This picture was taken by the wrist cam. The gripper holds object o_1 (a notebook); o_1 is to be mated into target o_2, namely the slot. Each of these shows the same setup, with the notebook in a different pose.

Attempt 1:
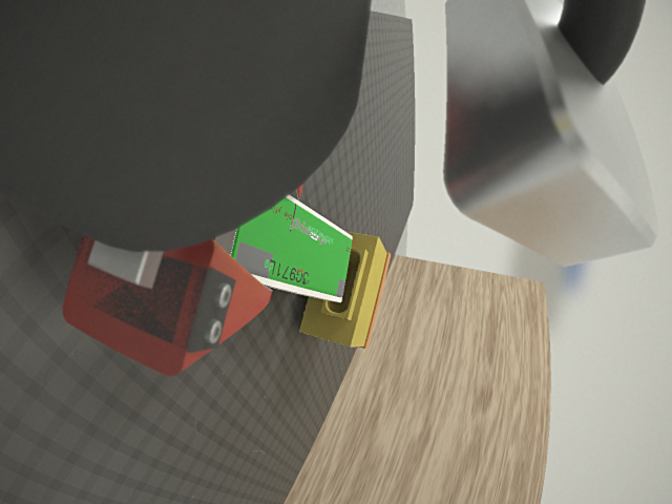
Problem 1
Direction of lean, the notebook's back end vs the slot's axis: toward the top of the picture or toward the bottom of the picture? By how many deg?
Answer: 1° down
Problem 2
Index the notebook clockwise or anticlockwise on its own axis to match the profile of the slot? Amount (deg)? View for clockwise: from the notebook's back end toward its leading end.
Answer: 4° clockwise
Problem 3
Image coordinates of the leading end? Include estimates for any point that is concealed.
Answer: [338, 267]
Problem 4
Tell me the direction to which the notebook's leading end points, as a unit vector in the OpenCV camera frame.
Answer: [0.48, 0.25, 0.84]

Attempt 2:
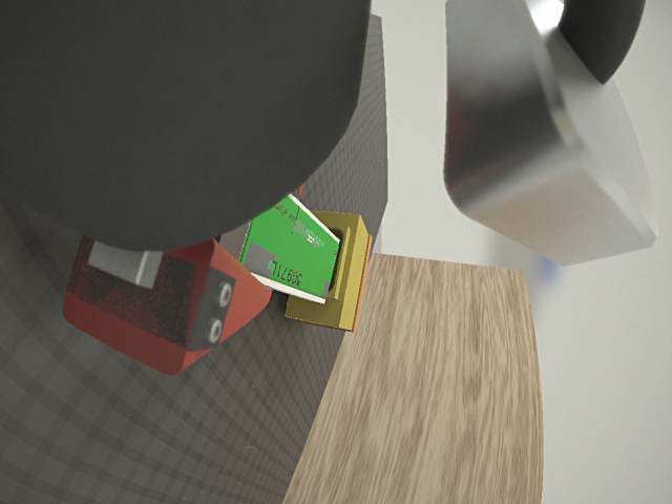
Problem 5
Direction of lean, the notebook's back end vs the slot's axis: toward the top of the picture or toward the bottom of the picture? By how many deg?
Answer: 1° down
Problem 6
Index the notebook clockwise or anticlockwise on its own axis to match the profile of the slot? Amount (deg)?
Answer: 3° anticlockwise
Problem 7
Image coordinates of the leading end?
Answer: [323, 269]
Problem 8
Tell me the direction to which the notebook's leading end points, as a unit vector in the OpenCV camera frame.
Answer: [0.32, 0.26, 0.91]

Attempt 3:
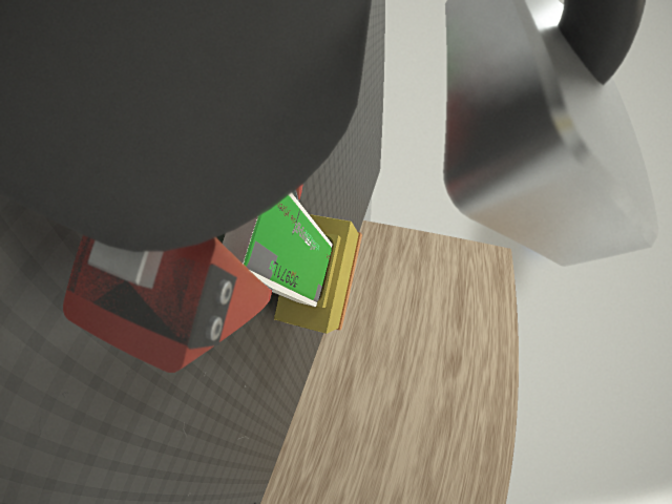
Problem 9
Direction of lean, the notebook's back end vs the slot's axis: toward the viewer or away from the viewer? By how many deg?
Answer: 5° away
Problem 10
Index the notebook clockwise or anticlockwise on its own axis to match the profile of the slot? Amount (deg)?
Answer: 0°
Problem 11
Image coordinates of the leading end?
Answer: [315, 272]
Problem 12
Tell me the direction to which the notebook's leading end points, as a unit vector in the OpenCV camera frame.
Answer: [0.24, 0.29, 0.93]
